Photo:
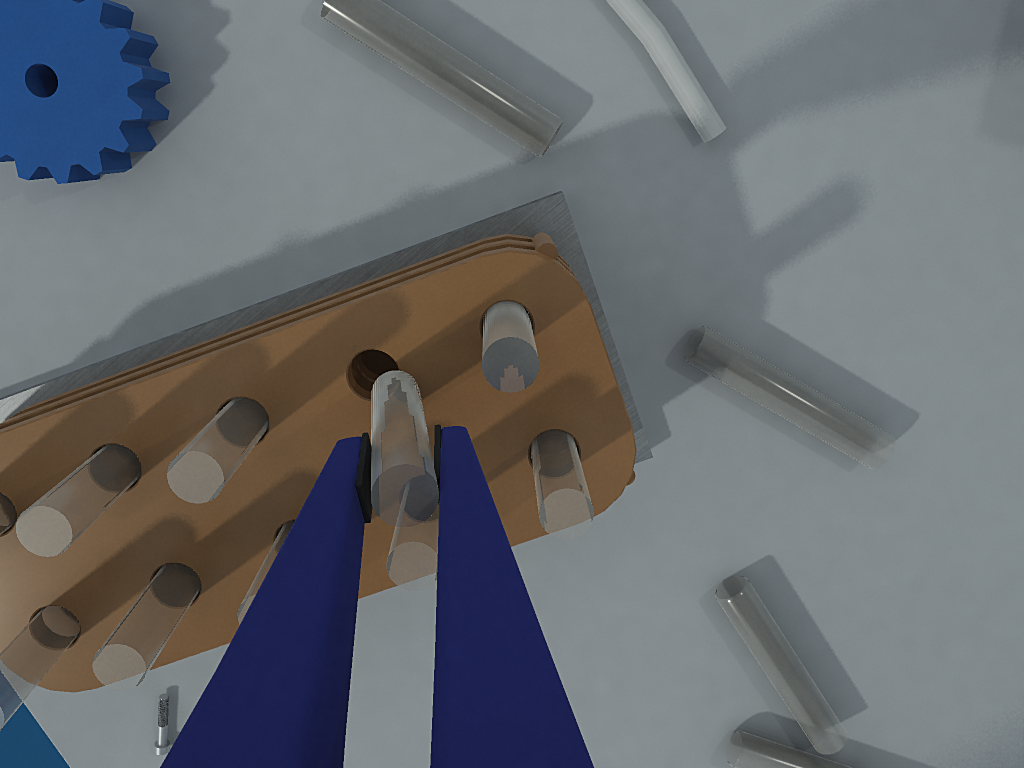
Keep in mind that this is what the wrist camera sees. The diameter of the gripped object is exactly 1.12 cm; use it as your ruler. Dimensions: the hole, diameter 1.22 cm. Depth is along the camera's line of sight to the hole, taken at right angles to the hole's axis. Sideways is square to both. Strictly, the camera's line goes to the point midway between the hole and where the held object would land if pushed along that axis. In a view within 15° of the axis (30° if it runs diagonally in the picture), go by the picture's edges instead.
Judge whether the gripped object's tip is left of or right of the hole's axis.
right
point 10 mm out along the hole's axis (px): (367,386)
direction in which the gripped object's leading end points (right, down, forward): [-0.15, -0.26, 0.96]
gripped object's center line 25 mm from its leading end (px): (398,424)
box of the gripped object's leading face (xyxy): [373, 371, 417, 413]

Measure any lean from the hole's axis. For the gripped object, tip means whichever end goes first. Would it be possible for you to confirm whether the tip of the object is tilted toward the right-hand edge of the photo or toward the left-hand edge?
It is tilted toward the left-hand edge.

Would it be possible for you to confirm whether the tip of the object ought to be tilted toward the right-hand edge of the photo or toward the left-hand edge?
It ought to be tilted toward the right-hand edge.
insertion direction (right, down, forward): [-0.02, -0.27, 0.96]

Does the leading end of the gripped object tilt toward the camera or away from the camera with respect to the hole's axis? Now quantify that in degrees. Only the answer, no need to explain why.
3° away

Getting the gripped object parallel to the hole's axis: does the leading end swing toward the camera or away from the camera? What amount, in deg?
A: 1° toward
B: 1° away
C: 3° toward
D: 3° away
C
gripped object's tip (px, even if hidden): (395,392)
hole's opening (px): (373,375)
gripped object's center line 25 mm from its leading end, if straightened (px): (383,426)

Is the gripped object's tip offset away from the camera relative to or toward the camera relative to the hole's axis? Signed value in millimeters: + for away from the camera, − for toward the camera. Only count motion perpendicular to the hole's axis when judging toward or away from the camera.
1.1
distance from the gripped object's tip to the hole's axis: 6.4 mm
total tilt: 7°
